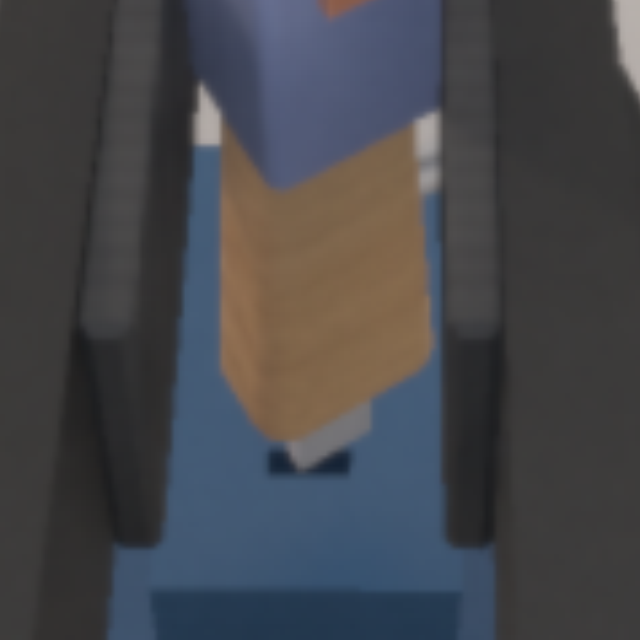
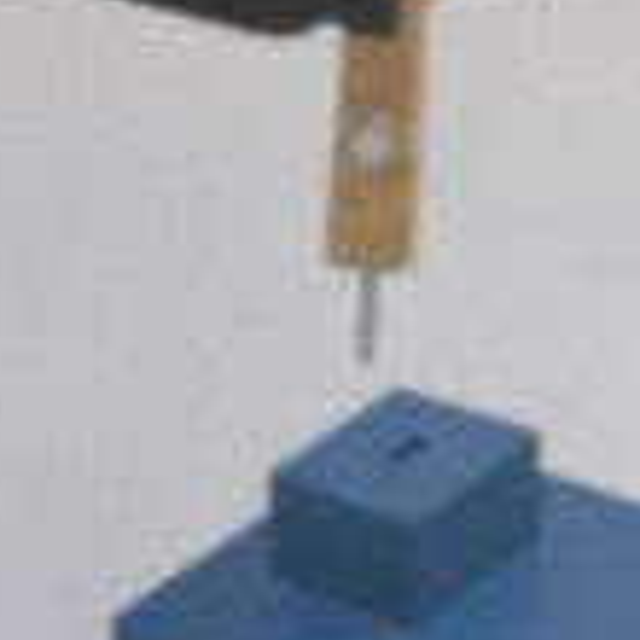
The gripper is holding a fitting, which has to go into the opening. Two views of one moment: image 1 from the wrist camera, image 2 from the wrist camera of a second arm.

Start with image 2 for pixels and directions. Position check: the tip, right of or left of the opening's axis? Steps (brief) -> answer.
Tip at [367, 351], opening at [405, 451]
Gap along the axis ≈ 8.5 mm
Pushed straight in, it lands at [369, 449]
Its miss has a component of 35.6 px left
Scale that way ≈ 12.94 px/mm
Offset = 35.6 / 12.94 = 2.8 mm
So: Left
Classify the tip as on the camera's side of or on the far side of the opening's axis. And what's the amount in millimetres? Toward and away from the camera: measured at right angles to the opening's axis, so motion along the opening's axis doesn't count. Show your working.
Image 2: tip at [367, 351], opening at [405, 451]
Image 1: tip at [330, 442], opening at [309, 462]
Let g be the gap along the axis, d the offset away from image 2's camera, and s the offset to the right in image 2
s ≈ -2.8 mm
In image 2 it looks 7.7 mm out along the axis: 0.88 g + 0.48 d = 7.7
In image 1 it looks 1.2 mm across the axis (right is positive): -0.83 d - 0.55 s = 1.2
Solving: g = 8.5 mm, d = 0.4 mm
So: Far side, 0.4 mm
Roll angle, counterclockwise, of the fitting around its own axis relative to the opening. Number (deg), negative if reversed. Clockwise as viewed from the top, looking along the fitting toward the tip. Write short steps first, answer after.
Across its tip, its midline runs from [359, 350] to [374, 352]
Matched to the opening, that would run from [361, 349] to [373, 353]
So it's rolled about 32° counterclockwise
So: 32
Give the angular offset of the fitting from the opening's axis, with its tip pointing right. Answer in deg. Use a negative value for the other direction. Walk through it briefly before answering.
Tip at [367, 351]
20 mm back along its center line: [380, 110]
If it were straight, that would be at [360, 106]
The difference has a component of 20.5 px right
At about 13.75 px/mm, that's 20.5 / 13.75 = 1.5 mm
Its top leans asin(1.5 / 20) = 4° that way, so its tip points left
So: -4
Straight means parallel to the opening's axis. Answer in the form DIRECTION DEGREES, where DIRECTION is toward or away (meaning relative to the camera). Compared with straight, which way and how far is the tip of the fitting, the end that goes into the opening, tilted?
away 2
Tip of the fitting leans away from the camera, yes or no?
Yes
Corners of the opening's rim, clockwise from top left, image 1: [267, 448], [351, 449], [350, 475], [266, 474]
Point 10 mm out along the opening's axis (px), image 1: [306, 385]
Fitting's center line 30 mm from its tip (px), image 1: [317, 114]
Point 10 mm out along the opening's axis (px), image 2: [403, 335]
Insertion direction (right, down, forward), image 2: [0.05, 0.86, 0.51]
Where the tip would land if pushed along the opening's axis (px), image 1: [331, 506]
